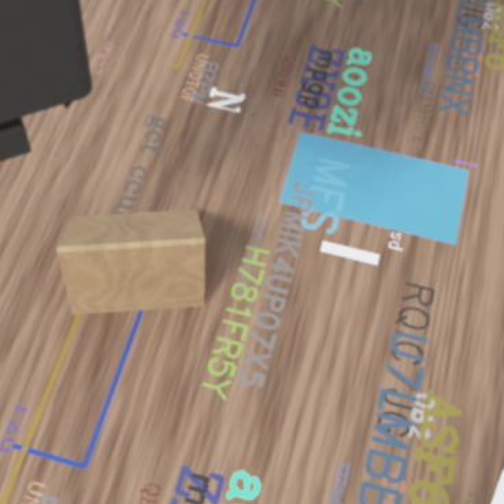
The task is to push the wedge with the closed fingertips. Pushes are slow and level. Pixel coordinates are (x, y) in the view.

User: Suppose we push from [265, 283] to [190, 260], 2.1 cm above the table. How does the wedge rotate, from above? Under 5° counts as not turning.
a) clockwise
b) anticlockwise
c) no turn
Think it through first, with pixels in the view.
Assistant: In the view, it goes mostly left.
The center of mass is at [134, 254]. Projected to the push's height, it's at [133, 243].
The push's line passes through the center of mass.
Pushing left, through the center of mass, slides it with almost no turn.
Answer: c
